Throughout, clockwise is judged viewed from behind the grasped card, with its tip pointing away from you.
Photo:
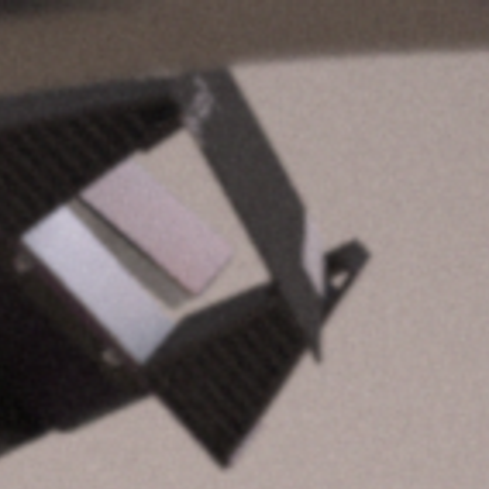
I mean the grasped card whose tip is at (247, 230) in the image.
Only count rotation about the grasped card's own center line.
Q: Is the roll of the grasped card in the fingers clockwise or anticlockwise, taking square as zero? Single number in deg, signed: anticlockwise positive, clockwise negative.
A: +12
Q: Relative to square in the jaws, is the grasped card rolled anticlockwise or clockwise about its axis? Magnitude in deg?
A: Anticlockwise, 12°
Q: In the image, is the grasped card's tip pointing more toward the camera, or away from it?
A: Toward
